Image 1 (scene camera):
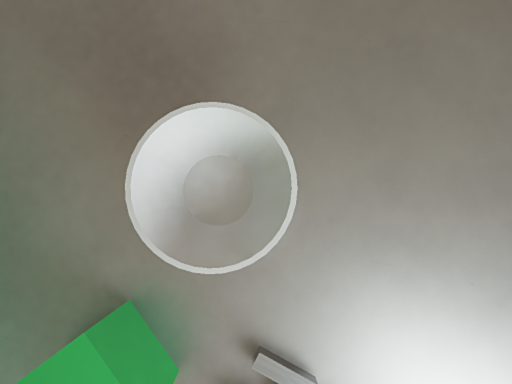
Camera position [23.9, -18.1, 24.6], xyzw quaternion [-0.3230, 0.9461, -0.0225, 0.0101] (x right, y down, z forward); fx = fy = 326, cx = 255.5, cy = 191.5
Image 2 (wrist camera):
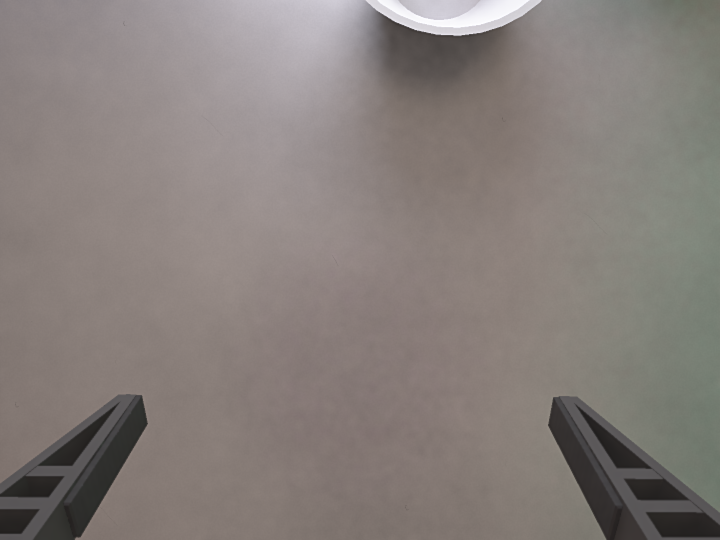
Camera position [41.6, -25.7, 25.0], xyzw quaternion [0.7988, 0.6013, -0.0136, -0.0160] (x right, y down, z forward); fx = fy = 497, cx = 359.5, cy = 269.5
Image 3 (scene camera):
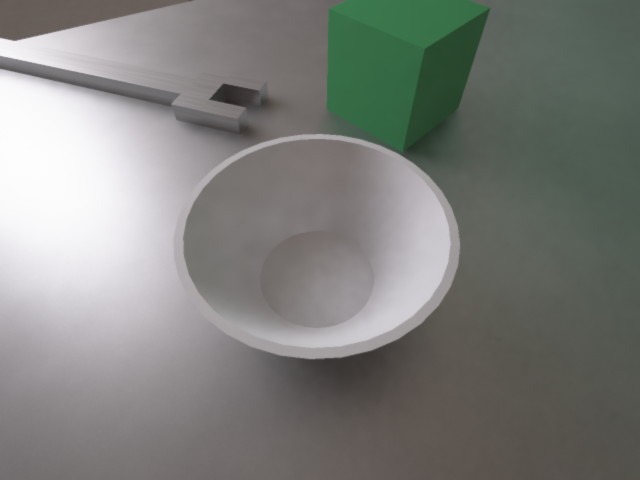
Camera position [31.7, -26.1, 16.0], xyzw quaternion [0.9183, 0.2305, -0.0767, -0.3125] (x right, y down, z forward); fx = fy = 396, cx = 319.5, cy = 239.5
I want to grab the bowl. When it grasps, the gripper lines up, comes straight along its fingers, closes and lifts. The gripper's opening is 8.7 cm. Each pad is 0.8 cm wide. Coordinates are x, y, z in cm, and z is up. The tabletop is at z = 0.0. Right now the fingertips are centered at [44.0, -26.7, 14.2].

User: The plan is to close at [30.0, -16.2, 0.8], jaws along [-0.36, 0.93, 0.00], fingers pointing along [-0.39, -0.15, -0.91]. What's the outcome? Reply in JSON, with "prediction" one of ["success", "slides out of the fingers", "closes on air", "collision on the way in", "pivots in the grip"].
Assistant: {"prediction": "slides out of the fingers"}
